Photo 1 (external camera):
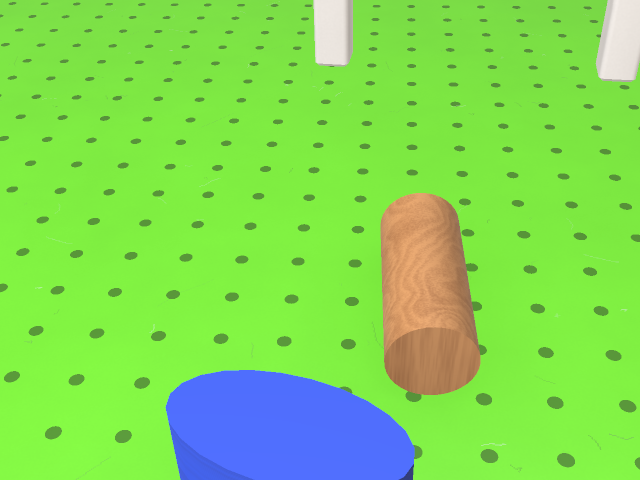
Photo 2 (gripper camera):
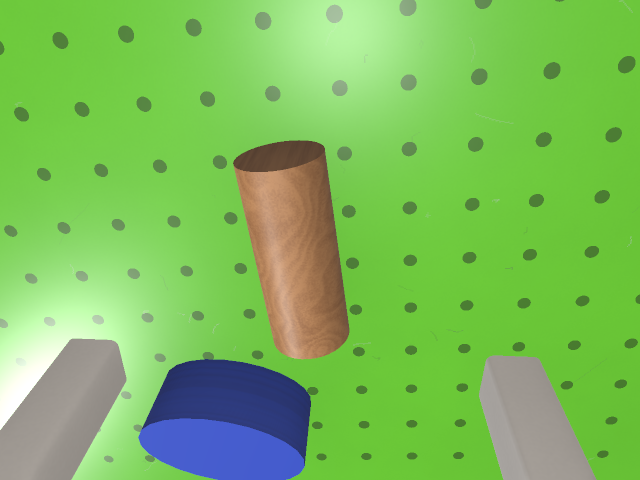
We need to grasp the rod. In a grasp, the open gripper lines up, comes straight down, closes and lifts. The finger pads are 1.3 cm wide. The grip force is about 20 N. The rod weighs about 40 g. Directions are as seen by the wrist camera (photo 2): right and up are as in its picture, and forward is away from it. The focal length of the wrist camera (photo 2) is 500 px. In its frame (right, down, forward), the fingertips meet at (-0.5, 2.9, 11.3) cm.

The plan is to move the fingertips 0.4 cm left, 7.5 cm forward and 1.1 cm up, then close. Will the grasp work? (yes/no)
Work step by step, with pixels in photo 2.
Open fingertips: (190, 281) and (404, 289)
Their height above the table: 2.8 cm
Way in: clear.
The fingers overlap it by 0.5 cm from their tips.
They meet a corner or a slope.
That's too steep for friction to hold.
Answer: no

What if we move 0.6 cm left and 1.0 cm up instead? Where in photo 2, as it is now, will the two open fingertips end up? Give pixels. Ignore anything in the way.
(100, 317) and (455, 330)

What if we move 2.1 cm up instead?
(125, 269) and (480, 281)

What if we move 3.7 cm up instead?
(125, 199) and (480, 207)

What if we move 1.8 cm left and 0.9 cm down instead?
(45, 397) and (398, 413)

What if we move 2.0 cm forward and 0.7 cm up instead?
(154, 313) and (456, 324)

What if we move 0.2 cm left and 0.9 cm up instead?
(116, 320) and (472, 334)

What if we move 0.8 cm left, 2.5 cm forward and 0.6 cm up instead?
(132, 315) and (422, 326)
